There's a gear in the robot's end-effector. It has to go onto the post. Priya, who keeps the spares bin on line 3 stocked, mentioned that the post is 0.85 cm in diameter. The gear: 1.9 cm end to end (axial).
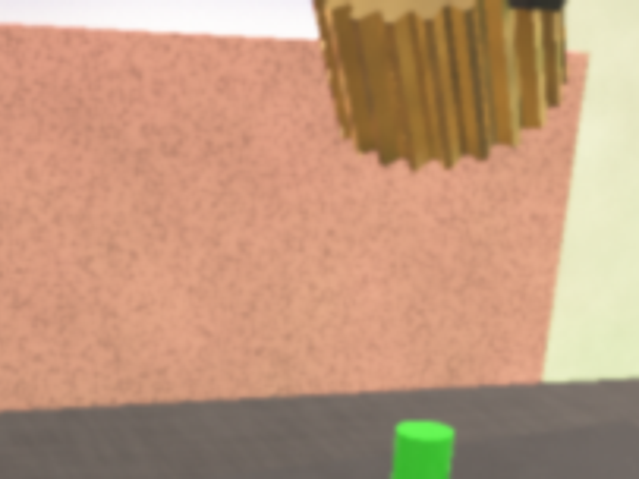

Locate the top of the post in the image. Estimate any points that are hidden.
(425, 430)
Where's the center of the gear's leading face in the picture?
(449, 94)
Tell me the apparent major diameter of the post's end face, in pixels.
57
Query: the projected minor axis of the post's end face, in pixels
17
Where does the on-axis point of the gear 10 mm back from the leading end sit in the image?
(440, 20)
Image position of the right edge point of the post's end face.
(453, 432)
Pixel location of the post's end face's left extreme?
(396, 428)
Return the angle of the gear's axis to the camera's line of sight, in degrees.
57
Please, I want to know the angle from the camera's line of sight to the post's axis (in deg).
73
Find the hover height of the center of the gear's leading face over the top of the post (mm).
44.2
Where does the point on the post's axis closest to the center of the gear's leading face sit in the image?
(457, 96)
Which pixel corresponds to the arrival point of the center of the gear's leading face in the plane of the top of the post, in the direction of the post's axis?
(418, 424)
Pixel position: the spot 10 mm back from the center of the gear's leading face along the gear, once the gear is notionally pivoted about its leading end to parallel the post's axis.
(458, 6)
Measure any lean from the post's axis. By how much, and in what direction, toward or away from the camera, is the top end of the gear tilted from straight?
30° toward the camera
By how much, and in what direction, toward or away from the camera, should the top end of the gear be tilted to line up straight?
30° away from the camera
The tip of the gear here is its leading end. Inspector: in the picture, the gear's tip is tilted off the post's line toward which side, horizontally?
Right
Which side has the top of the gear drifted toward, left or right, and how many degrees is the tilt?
Left, 12°
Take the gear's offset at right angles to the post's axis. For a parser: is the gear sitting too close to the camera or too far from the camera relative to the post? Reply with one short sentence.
It is too far from the camera.
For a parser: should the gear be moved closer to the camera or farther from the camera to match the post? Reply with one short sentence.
It should be moved closer to the camera.
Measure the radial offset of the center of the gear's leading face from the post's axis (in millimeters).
2.9
